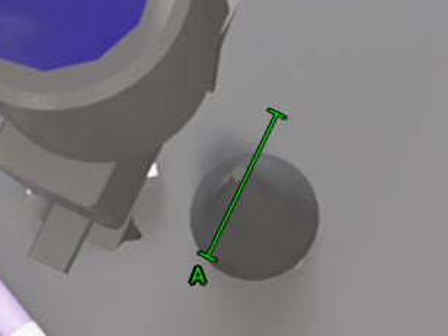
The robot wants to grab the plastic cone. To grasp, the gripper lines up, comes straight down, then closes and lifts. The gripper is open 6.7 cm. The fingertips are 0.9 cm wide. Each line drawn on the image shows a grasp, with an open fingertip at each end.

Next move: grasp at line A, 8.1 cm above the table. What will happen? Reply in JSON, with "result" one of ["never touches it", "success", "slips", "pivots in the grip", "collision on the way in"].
{"result": "success"}
